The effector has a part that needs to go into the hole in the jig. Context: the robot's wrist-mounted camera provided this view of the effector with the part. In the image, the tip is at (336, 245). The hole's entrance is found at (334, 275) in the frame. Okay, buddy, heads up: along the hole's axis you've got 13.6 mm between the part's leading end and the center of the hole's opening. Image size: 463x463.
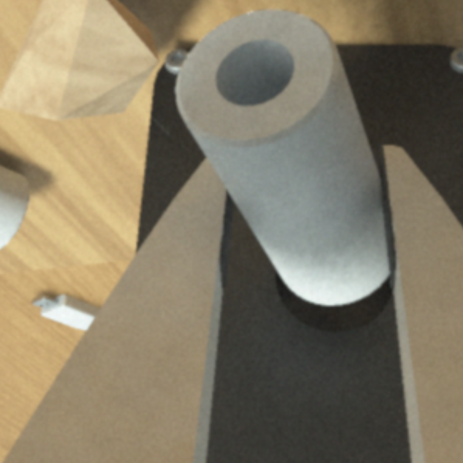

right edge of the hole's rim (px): (394, 279)
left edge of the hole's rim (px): (275, 272)
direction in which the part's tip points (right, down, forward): [0.24, 0.52, 0.82]
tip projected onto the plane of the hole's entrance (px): (334, 275)
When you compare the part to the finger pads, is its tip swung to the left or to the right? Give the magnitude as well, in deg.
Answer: 13° right
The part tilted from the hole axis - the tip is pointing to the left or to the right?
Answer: right
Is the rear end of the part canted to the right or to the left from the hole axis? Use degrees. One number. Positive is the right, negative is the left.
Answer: -13
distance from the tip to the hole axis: 0 mm
